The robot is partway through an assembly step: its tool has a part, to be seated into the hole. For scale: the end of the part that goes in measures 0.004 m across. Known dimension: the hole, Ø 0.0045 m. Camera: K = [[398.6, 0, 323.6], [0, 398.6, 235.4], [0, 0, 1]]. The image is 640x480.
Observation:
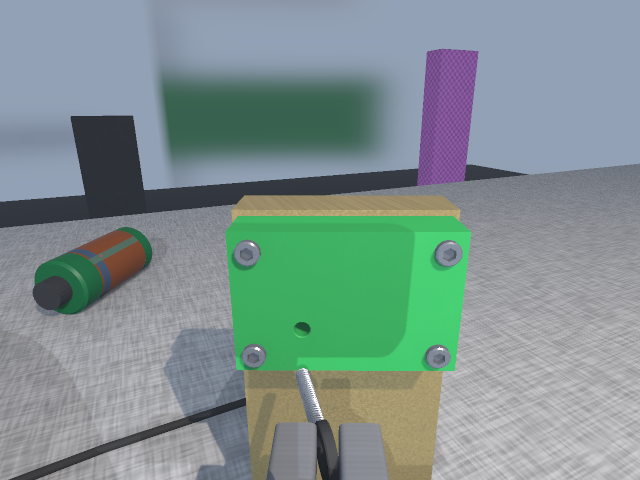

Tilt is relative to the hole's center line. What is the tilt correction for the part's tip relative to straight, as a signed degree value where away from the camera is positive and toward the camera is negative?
+5°
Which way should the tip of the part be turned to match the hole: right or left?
Right
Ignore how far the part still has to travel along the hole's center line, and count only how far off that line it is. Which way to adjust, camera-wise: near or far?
Near.
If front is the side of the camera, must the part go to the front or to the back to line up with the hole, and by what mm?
To the front, 11 mm.
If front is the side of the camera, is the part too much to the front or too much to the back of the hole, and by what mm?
Too much to the back, 11 mm.
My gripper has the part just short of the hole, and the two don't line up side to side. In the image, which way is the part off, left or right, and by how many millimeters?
Right, 1 mm
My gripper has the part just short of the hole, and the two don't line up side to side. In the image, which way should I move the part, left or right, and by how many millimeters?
Left, 1 mm
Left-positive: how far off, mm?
-1 mm
